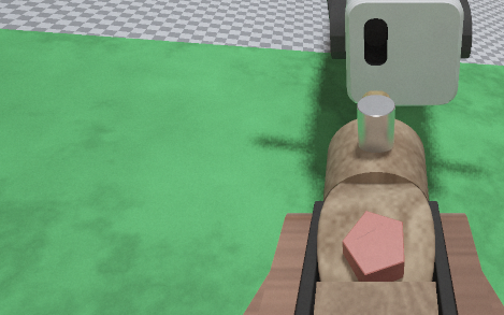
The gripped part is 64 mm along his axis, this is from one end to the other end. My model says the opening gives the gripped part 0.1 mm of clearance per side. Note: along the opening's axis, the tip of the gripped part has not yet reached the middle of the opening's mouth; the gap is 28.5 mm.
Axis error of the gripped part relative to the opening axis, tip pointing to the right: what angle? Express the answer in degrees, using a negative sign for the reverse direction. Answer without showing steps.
0

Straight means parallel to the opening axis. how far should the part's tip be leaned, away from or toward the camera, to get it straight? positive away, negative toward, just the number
+11°
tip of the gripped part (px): [376, 113]
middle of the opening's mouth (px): [375, 42]
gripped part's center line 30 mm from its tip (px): [376, 271]
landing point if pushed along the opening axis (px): [375, 42]
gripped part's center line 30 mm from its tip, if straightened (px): [376, 247]
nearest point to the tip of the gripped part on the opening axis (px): [376, 113]
